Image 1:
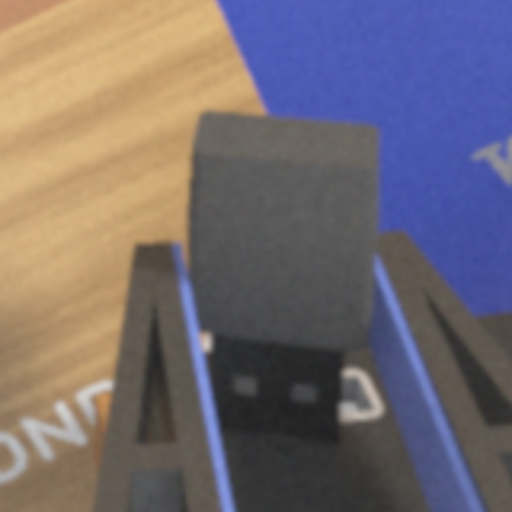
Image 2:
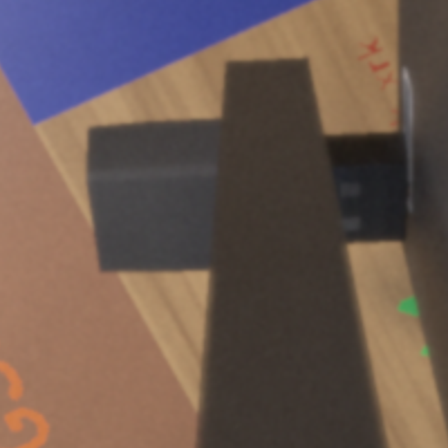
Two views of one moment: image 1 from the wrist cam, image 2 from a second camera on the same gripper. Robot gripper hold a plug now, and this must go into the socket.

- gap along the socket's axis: 1 mm
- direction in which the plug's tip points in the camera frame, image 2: [1.00, -0.05, -0.02]
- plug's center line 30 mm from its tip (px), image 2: (104, 200)
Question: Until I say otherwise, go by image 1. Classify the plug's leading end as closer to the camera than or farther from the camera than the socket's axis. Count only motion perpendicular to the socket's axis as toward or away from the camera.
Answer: closer
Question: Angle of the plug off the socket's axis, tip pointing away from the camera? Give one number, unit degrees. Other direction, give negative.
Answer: -1
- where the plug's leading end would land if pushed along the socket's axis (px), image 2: (411, 186)
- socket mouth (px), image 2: (408, 140)
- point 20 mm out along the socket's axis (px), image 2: (208, 148)
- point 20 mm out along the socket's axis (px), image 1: (320, 231)
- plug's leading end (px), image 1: (274, 419)
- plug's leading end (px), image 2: (405, 186)
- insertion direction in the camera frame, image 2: [1.00, -0.04, 0.00]
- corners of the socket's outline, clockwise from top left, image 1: (238, 391), (357, 375), (375, 410), (252, 427)
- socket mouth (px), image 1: (306, 400)
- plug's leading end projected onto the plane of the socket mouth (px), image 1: (274, 424)
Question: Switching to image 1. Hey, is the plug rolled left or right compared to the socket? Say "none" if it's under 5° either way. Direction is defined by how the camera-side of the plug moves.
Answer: left
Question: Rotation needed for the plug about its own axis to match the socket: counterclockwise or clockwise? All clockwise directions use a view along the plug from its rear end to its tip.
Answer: counterclockwise
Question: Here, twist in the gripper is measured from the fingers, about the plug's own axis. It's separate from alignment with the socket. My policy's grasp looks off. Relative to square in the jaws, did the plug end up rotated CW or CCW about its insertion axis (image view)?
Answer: CW
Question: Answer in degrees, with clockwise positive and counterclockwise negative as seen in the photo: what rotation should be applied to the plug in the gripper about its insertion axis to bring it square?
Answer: -15°
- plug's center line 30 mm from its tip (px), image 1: (285, 148)
